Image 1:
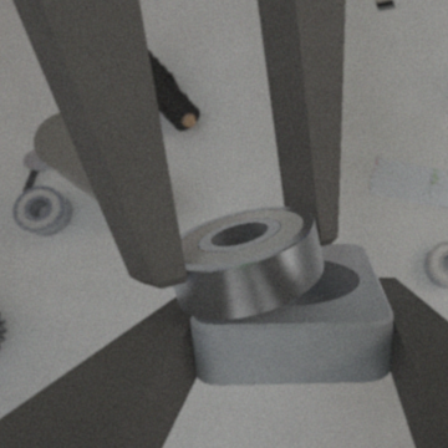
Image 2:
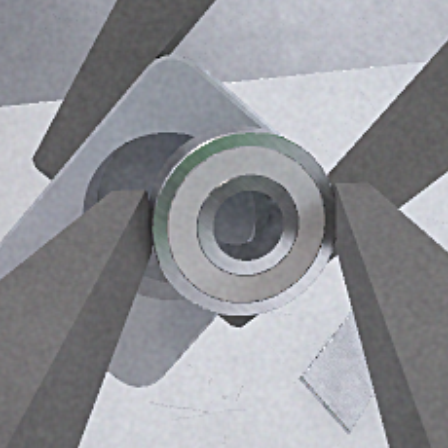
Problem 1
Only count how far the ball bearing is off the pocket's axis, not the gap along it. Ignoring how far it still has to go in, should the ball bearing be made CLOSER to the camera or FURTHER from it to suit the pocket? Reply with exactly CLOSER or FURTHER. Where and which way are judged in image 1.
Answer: FURTHER
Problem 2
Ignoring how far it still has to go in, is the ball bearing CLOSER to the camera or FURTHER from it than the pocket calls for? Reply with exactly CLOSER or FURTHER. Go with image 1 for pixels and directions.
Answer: CLOSER
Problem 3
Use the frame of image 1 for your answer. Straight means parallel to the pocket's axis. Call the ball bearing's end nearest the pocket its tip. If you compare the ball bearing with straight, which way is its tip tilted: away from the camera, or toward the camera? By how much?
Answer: Away from the camera, 7 degrees
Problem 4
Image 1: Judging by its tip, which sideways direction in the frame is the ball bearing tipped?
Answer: Right
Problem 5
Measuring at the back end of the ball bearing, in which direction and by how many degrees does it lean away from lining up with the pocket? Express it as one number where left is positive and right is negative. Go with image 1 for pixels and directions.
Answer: +11°
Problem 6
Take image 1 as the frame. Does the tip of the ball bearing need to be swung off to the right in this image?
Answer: No.
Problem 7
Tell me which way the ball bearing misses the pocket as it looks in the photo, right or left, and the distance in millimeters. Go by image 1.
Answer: Left, 11.9 millimeters
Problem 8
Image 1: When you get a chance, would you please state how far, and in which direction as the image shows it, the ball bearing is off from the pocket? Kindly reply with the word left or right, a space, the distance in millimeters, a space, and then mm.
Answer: left 11.9 mm
